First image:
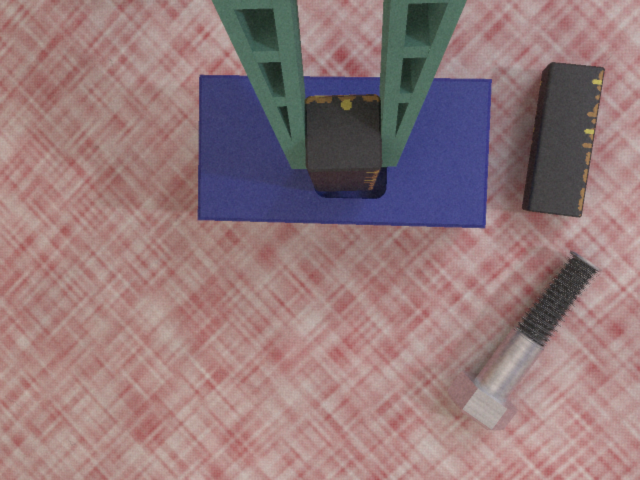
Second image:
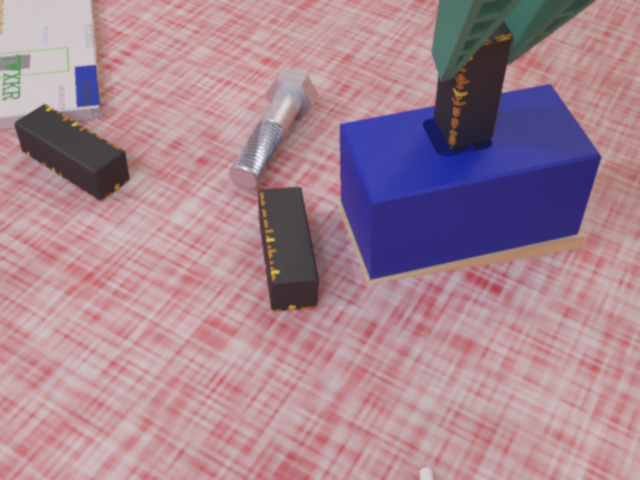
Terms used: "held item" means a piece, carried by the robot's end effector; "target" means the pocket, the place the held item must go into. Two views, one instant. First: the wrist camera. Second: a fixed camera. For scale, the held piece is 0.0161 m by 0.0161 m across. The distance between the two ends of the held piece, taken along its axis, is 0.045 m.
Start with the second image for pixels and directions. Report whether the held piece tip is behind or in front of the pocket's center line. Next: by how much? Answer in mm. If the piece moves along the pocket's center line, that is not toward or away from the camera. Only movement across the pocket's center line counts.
behind, 0.8 mm
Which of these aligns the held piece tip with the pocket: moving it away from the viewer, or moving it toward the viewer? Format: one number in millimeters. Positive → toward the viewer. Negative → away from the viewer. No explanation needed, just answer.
+0.8
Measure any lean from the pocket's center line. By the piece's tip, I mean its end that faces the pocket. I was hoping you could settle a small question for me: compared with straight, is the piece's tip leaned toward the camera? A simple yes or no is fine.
No
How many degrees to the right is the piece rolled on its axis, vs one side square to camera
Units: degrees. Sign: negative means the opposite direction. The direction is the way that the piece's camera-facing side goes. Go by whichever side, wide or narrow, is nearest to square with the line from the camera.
+29
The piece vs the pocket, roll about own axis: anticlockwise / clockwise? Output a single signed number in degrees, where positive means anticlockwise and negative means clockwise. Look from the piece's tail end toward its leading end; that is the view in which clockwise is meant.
+3
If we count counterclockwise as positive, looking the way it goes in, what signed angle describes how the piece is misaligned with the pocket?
3°
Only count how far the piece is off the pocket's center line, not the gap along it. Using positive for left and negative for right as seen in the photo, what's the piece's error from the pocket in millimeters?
-1.7 mm
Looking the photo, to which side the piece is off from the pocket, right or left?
Right
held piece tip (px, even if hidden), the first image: x=343, y=161
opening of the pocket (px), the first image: x=350, y=161
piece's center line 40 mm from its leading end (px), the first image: x=343, y=136
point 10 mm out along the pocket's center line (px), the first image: x=349, y=160
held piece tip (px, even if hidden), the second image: x=462, y=127
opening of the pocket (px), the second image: x=457, y=133
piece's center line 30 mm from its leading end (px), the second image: x=472, y=62
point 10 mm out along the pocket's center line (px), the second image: x=459, y=111
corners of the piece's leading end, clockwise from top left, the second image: x=434, y=117, x=474, y=107, x=492, y=137, x=450, y=148
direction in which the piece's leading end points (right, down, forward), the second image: [0.04, 0.57, 0.82]
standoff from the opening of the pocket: 2.3 mm
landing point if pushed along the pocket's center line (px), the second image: x=462, y=132
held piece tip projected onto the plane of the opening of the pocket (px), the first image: x=344, y=161
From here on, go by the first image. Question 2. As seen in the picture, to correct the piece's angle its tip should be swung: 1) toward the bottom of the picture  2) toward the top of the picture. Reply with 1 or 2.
2
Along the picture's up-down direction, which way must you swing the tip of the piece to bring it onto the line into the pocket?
Upward
